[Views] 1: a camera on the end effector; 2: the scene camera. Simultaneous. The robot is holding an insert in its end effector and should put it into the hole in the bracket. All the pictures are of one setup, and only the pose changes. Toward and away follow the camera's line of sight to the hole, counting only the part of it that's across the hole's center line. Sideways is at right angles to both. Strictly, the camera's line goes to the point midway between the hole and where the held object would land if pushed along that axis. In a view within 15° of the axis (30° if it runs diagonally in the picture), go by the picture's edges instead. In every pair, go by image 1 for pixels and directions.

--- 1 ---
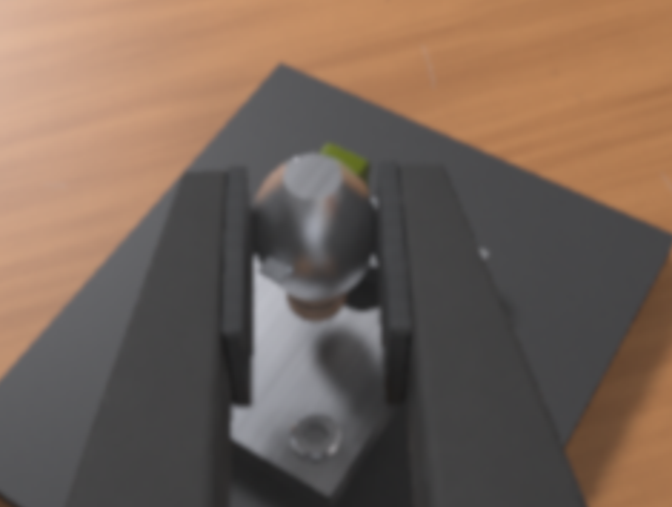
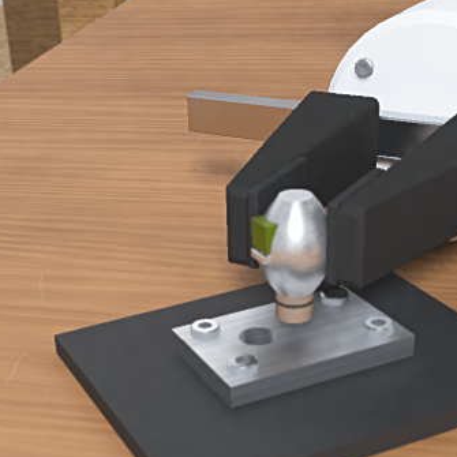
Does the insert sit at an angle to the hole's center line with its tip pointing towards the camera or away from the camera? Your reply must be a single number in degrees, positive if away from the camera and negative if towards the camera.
0

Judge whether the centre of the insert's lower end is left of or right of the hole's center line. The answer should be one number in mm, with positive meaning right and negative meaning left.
-6.3

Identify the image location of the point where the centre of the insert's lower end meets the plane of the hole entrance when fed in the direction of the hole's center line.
[316, 315]

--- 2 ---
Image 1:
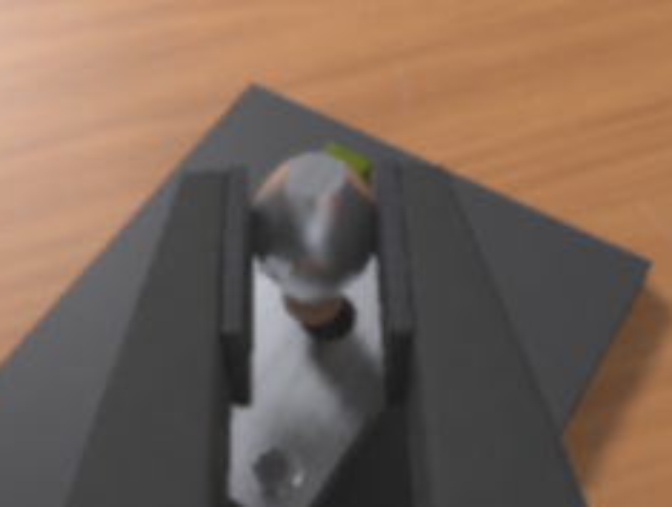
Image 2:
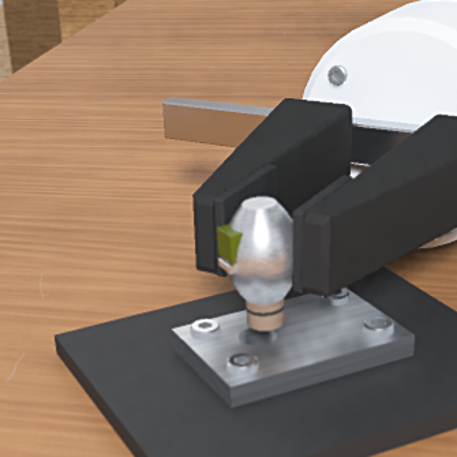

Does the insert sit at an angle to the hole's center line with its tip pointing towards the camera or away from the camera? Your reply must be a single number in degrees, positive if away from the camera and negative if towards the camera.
-1

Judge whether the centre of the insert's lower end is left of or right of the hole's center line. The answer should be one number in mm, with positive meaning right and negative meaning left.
-2.1

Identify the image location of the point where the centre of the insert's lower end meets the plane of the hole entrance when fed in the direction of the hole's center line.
[312, 315]

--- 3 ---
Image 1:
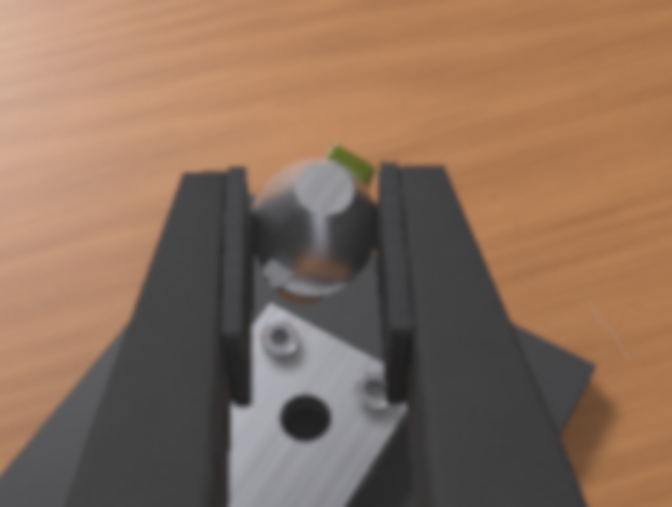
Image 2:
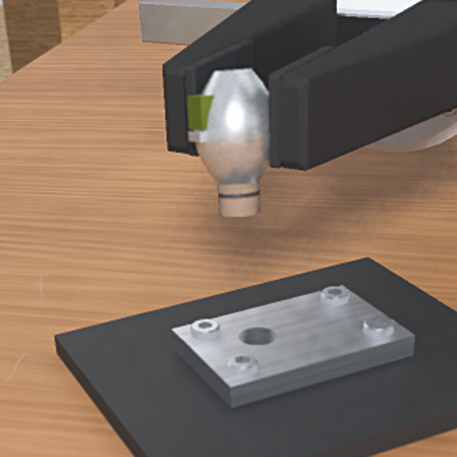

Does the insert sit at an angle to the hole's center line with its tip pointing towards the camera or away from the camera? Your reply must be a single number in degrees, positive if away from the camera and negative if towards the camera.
10

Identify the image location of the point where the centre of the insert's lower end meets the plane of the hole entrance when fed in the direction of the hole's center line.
[305, 382]

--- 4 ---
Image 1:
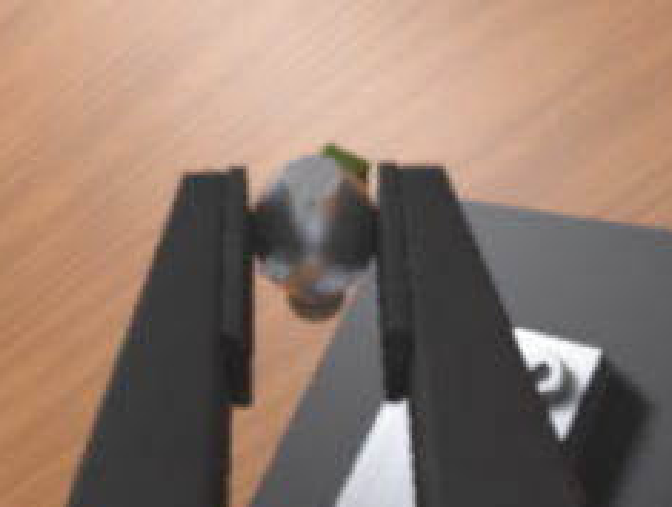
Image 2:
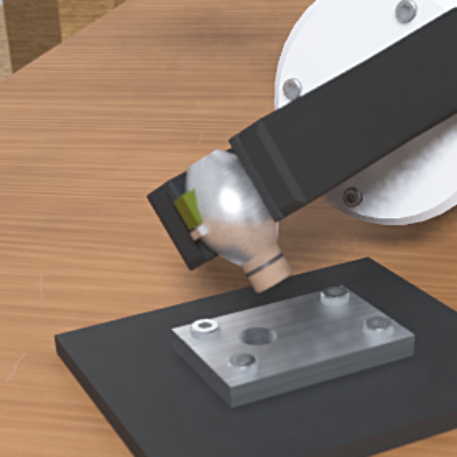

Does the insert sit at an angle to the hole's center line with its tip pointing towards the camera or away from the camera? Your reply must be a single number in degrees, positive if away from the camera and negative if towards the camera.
26

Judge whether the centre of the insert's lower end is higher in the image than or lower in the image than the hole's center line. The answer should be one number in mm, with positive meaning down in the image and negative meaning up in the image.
-0.3

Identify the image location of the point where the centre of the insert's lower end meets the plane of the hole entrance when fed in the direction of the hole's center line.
[398, 362]
